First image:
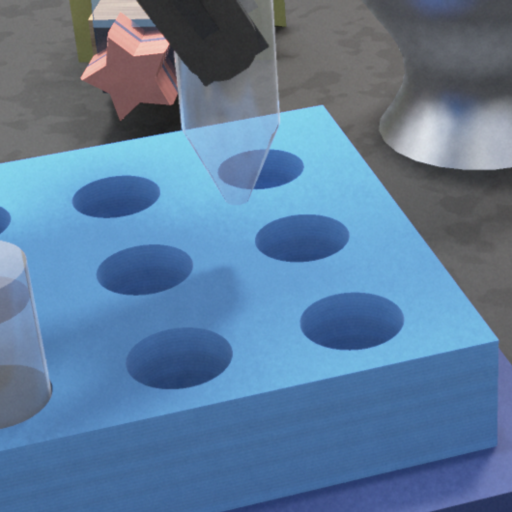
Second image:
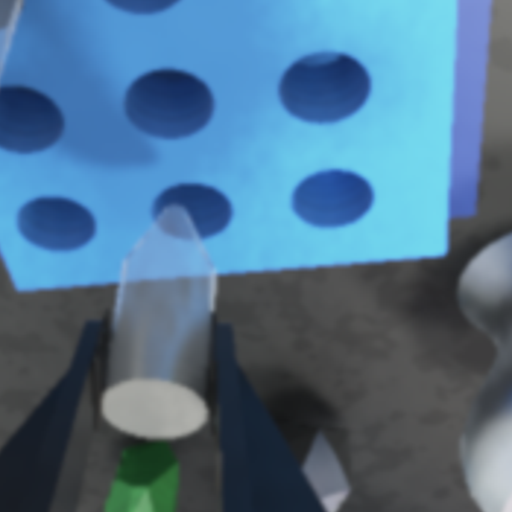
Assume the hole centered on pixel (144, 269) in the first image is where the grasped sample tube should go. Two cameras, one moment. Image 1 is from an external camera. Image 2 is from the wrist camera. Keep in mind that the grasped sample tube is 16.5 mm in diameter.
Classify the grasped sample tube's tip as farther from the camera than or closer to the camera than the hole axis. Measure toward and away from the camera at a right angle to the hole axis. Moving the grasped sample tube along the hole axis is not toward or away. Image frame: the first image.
Farther

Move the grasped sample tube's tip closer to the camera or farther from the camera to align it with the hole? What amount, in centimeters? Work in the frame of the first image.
Closer, 0.15 cm

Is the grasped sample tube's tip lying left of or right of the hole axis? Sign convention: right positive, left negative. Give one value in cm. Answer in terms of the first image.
1.74

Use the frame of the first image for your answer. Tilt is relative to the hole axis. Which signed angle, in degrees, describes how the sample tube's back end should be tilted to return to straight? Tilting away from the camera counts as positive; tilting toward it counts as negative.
+3°

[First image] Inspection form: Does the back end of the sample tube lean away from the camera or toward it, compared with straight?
The back end leans 3° toward the camera.
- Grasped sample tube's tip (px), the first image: [237, 199]
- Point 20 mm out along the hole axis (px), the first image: [130, 167]
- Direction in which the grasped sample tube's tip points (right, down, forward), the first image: [0.05, 0.83, 0.56]
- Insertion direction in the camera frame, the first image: [0.06, 0.85, 0.53]
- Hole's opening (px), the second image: [169, 105]
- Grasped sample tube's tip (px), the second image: [175, 212]
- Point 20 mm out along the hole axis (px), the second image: [164, 178]
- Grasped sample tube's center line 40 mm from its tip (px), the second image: [155, 396]
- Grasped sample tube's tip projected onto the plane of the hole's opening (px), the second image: [177, 173]
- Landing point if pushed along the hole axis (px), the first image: [242, 253]

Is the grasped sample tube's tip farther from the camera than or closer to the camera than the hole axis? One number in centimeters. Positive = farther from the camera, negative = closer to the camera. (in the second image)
1.73

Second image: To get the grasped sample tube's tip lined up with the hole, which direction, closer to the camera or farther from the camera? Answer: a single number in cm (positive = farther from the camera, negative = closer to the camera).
-1.73
